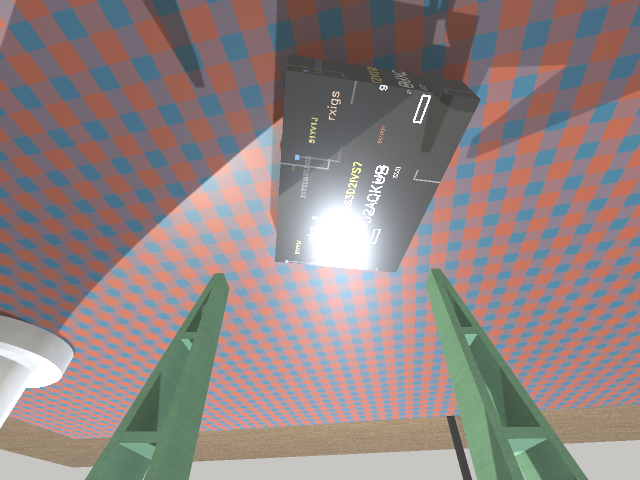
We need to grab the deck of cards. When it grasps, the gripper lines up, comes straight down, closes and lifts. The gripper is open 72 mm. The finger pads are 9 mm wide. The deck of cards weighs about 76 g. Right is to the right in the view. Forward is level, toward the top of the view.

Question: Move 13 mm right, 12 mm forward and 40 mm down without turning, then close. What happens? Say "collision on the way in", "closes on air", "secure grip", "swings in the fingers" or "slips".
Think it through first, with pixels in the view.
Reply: Open fingertips: (270, 187) and (442, 183)
Their height above the table: 10 mm
Way in: clear.
The fingers overlap it by 7 mm from their tips.
Width at the pads: 64 mm
Once gripped, the pads press on it about 10° from head-on.
Weight: about 76 g
Center of mass: (353, 185), 1 mm horizontally from the middle of where it's gripped
The pads can hold that.
Answer: secure grip
